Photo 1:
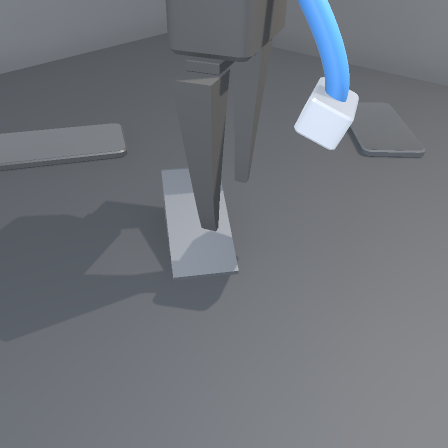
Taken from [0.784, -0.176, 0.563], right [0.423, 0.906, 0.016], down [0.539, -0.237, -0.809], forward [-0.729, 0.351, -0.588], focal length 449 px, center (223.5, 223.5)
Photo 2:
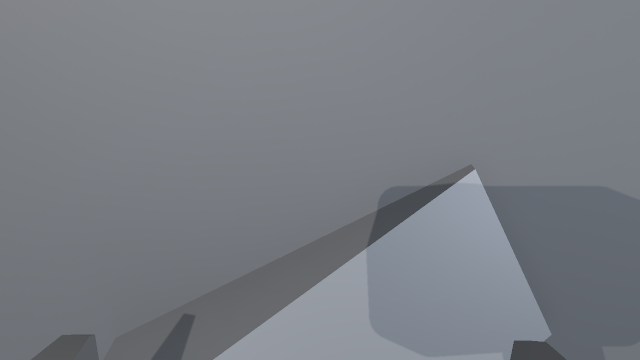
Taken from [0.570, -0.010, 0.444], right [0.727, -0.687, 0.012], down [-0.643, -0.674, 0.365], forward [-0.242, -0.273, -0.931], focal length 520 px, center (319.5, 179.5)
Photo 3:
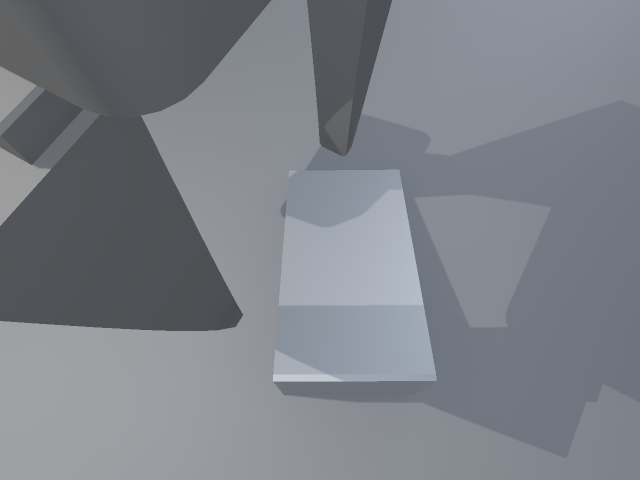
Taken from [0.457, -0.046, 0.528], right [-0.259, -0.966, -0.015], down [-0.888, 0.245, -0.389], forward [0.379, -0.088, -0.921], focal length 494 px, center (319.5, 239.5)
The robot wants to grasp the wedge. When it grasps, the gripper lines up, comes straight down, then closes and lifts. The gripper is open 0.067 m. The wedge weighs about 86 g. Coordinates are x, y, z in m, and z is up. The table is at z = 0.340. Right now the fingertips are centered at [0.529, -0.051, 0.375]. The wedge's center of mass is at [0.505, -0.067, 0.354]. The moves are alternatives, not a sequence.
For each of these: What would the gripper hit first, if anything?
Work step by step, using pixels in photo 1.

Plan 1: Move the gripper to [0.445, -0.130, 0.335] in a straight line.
Path of the gripper's tip: [227, 203] to [104, 213]
Height above the table: 0.035 m to -0.005 m
After 0.013 m, a finger hits the wedge at [220, 178].
Answer: The wedge

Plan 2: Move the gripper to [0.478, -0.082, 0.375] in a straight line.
Path of the gripper's tip: [227, 203] to [165, 180]
Height above the table: 0.035 m to 0.035 m
After 0.016 m, a finger hits the wedge at [219, 174].
Answer: The wedge

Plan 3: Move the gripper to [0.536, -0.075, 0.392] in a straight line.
Path of the gripper's tip: [227, 203] to [201, 195]
Height above the table: 0.035 m to 0.052 m
Nothing is in the way.
Answer: Nothing

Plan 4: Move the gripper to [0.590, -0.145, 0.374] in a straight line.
Path of the gripper's tip: [227, 203] to [126, 292]
Height above the table: 0.035 m to 0.034 m
Nothing is in the way.
Answer: Nothing

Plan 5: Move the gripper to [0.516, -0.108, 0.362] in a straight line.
Path of the gripper's tip: [227, 203] to [151, 226]
Height above the table: 0.035 m to 0.022 m
After 0.013 m, a finger hits the wedge at [221, 184].
Answer: The wedge
